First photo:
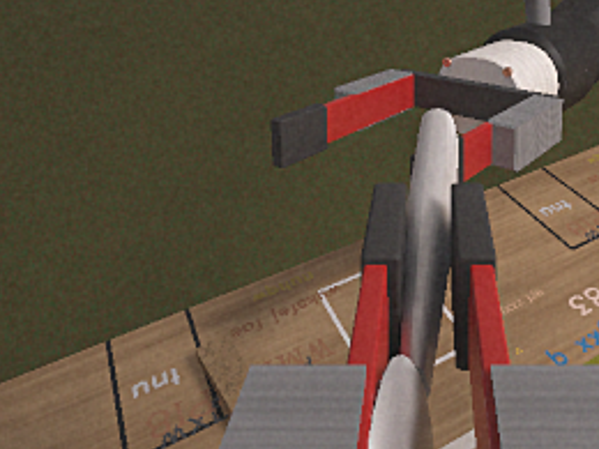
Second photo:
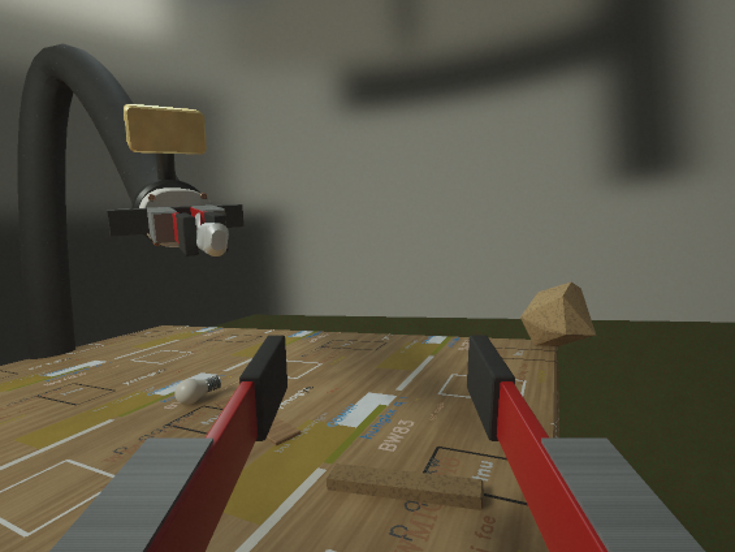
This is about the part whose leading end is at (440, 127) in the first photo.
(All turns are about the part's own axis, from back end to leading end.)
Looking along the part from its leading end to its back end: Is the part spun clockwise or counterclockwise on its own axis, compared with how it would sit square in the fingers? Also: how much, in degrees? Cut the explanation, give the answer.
Clockwise, 13°
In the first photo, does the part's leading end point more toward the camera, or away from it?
Away
